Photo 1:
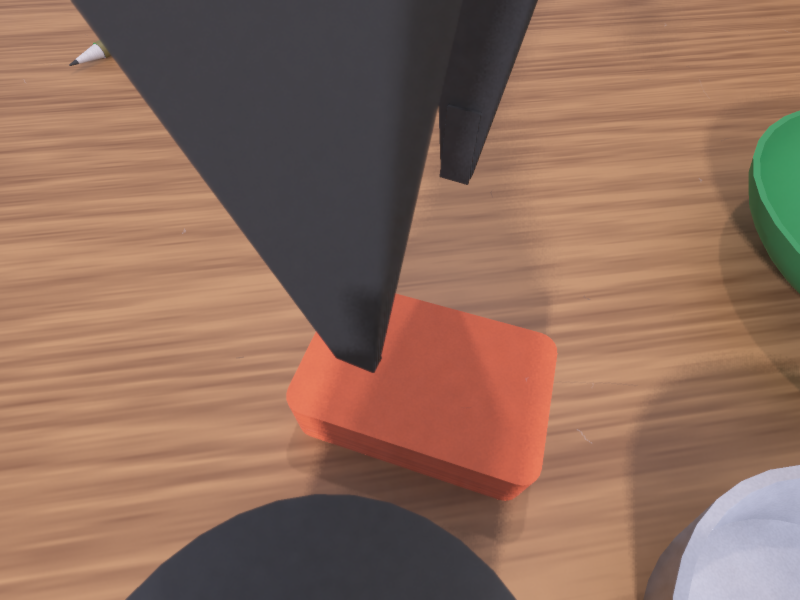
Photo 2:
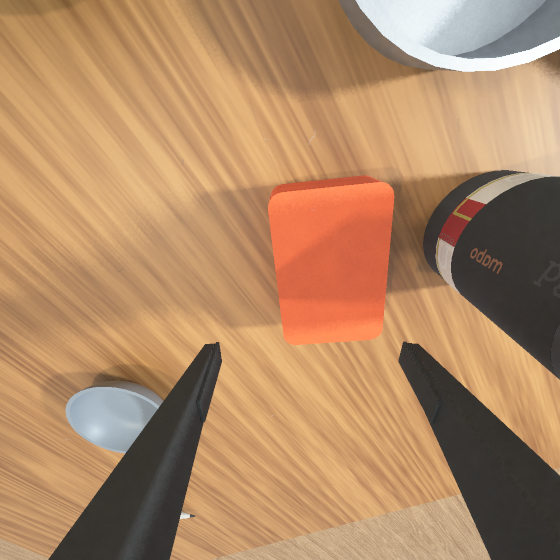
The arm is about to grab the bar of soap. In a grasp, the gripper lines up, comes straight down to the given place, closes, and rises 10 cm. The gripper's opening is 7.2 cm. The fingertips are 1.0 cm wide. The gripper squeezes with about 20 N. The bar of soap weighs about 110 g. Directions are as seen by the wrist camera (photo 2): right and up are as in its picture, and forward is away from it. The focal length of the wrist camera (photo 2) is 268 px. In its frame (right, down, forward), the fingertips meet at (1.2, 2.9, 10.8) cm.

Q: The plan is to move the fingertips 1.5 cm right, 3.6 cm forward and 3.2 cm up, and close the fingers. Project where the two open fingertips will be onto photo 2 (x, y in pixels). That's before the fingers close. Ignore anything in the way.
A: (263, 274) and (398, 273)

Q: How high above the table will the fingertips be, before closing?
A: 2.3 cm

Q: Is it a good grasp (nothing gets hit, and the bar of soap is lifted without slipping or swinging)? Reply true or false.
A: true

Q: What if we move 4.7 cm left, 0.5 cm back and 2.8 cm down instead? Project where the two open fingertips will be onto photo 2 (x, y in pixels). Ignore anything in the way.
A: (96, 429) and (283, 429)

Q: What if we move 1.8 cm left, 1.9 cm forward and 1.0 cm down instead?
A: (190, 361) and (343, 361)

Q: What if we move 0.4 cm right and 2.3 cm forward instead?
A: (239, 339) and (387, 338)

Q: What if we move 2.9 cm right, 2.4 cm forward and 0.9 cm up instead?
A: (290, 319) and (436, 319)

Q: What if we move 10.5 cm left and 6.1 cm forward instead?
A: (76, 325) and (189, 325)

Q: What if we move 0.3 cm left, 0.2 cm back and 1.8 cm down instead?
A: (213, 398) and (395, 399)

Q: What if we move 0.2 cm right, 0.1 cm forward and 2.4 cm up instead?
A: (227, 291) and (404, 290)
